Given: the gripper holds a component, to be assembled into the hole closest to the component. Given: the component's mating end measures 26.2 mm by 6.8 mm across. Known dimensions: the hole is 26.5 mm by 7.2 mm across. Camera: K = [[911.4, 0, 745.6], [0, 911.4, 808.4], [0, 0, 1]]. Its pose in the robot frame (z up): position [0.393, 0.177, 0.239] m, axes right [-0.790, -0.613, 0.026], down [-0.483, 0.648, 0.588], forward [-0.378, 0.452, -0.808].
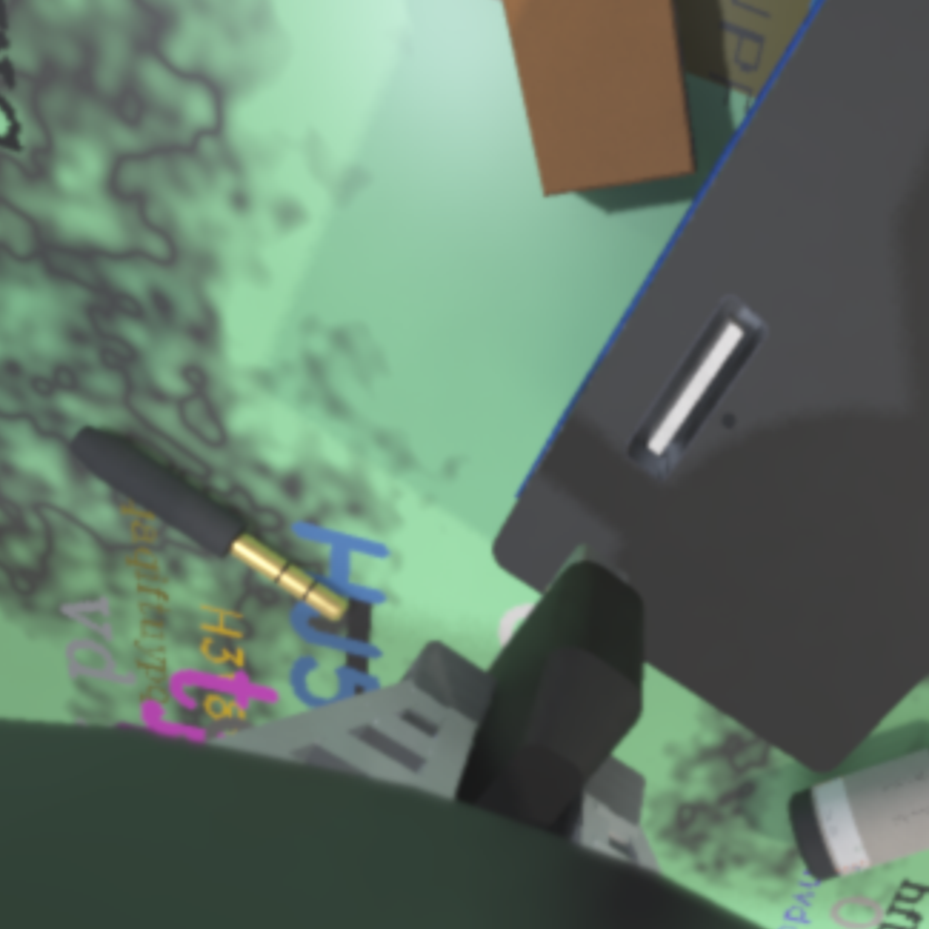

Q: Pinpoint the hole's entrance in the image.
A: (693, 392)

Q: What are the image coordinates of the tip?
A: (541, 645)

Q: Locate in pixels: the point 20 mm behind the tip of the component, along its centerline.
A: (521, 725)

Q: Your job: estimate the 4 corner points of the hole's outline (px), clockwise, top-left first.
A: (728, 293), (769, 328), (662, 481), (623, 452)

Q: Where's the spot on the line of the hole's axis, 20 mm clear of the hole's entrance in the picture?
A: (690, 426)

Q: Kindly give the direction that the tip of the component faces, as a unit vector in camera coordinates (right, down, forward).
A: [-0.09, -0.55, 0.83]

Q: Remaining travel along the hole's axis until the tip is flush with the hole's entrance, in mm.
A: Hard to tell from nearly end-on: probably 32 to 48 mm. A look from the side would help.

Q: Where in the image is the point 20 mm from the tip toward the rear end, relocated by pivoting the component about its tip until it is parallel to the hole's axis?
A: (510, 734)

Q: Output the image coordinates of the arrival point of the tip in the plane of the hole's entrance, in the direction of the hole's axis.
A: (586, 516)

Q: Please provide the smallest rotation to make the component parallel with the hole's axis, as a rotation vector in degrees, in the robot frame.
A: [-4, 1, 0]

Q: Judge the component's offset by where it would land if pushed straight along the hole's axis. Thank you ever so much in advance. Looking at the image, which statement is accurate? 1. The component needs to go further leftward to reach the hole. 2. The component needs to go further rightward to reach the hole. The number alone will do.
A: 2

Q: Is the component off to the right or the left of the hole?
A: It's off to the left.

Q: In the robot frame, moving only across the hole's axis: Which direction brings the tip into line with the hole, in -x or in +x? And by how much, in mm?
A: 2.8 mm -x

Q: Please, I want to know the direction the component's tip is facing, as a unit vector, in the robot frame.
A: [0.02, 0.08, -1.00]

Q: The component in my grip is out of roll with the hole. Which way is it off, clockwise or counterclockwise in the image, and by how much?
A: Clockwise, by 3°.

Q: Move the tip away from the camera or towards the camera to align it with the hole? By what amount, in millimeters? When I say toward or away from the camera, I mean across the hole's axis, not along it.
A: 22.5 mm towards

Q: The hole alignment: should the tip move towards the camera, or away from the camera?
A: towards

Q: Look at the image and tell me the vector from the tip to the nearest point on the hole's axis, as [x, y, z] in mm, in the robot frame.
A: [-2.8, -24.9, 0.0]

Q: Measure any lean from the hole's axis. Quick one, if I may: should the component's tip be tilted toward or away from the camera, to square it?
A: Toward

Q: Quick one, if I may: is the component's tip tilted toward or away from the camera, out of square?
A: Away

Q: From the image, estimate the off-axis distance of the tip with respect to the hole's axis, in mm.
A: 25.0
